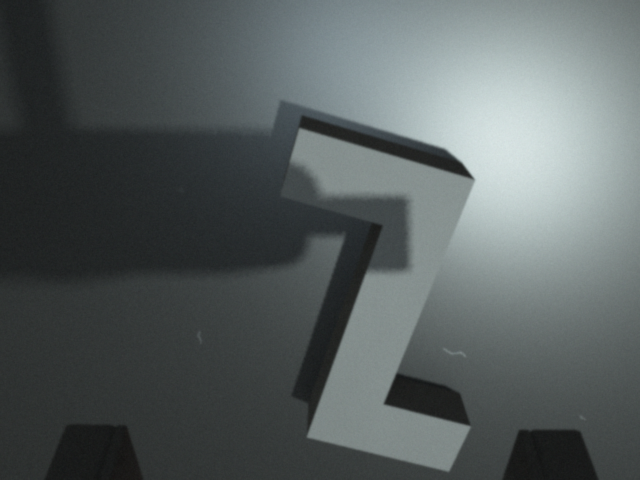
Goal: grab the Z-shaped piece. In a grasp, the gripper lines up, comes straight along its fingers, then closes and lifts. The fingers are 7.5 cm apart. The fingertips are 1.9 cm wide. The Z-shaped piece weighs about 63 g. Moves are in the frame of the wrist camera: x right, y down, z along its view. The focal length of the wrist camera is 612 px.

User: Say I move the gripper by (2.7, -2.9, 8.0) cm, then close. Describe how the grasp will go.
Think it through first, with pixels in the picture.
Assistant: Open fingertips: (288, 280) and (514, 283)
Their height above the table: 1.2 cm
Way in: clear.
The fingers overlap it by 1.0 cm from their tips.
Width at the pads: 2.7 cm
Once gripped, the pads press on it head-on.
Weight: about 63 g
Center of mass: (380, 306)
The pads can hold that.
Answer: It's held firmly, and lifts cleanly.

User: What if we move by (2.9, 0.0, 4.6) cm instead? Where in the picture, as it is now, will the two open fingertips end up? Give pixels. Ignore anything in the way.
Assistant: (289, 394) and (560, 397)

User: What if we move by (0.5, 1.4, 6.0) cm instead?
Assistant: (212, 430) and (463, 433)
